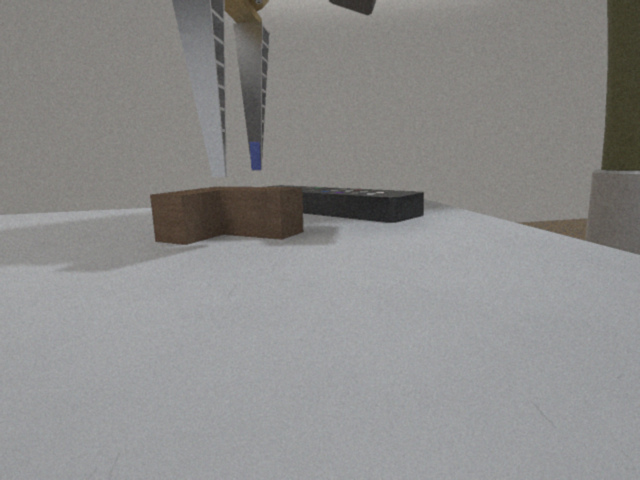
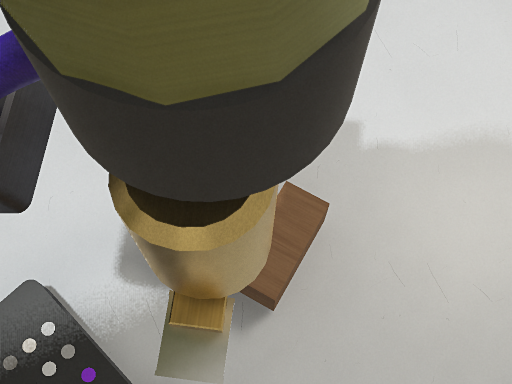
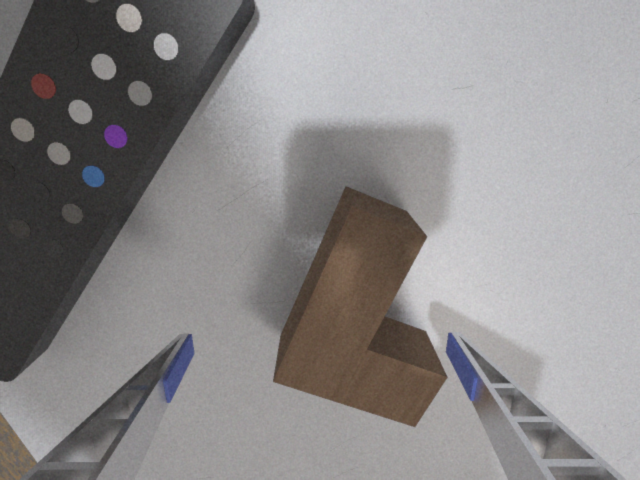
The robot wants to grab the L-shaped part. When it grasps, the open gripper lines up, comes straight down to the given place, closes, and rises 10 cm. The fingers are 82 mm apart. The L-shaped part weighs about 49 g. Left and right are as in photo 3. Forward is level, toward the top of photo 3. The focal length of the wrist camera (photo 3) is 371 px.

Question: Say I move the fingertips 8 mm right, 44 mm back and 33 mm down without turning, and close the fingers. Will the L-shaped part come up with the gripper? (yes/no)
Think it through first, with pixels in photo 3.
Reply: Open fingertips: (246, 381) and (429, 380)
Their height above the table: 6 mm
Way in: clear.
The fingers overlap it by 23 mm from their tips.
They meet a corner or a slope.
That's too steep for friction to hold.
Answer: no

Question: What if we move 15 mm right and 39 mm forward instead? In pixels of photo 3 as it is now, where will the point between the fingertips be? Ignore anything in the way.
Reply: (372, 227)

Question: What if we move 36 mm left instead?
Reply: (207, 343)

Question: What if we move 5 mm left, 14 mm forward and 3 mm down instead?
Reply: (305, 300)

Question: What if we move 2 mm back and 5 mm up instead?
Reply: (320, 356)
